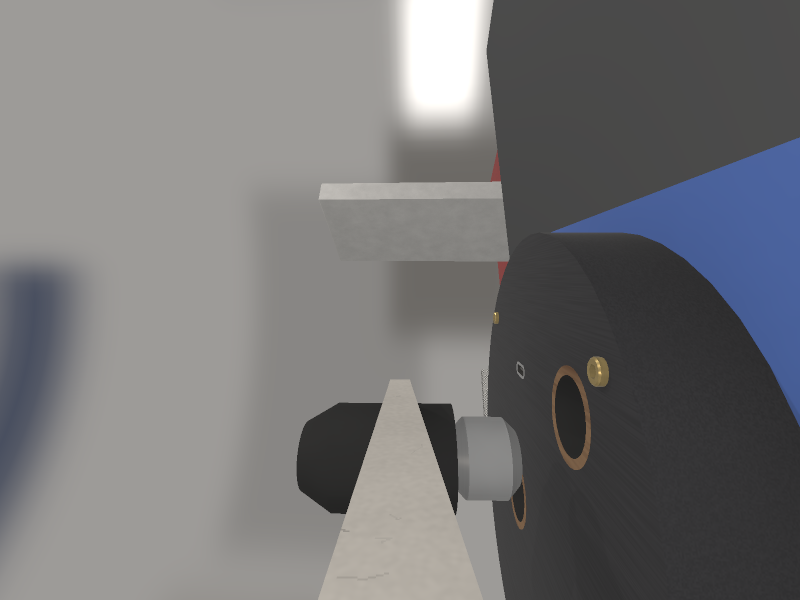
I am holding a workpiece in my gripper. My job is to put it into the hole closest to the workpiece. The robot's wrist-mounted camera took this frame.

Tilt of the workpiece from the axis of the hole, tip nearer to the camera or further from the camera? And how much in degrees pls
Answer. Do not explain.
1 deg further

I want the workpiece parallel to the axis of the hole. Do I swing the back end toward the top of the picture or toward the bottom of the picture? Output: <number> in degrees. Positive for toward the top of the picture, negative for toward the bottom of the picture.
1

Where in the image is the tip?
(514, 457)

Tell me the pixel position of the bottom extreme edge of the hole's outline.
(573, 458)

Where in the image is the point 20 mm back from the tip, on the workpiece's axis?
(425, 456)

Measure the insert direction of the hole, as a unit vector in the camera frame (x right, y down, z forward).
[1.00, 0.01, -0.07]

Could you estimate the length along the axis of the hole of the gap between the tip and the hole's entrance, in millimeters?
12

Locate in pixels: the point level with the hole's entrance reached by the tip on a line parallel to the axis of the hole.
(568, 459)

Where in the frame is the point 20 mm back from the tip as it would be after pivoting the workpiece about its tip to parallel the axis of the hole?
(425, 453)
